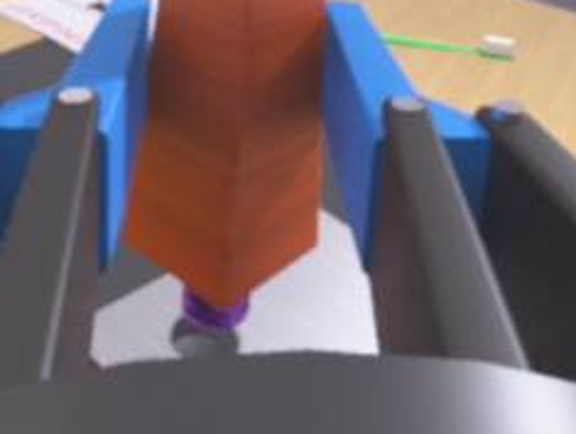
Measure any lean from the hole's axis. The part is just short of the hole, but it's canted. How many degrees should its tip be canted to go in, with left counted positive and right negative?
+6°
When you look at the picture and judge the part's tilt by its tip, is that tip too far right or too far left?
The tip is too far right.
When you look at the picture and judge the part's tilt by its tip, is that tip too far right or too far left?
The tip is too far right.
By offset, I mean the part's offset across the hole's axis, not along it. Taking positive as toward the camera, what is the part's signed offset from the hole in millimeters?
+4 mm
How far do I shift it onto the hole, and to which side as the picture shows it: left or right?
1 mm to the left
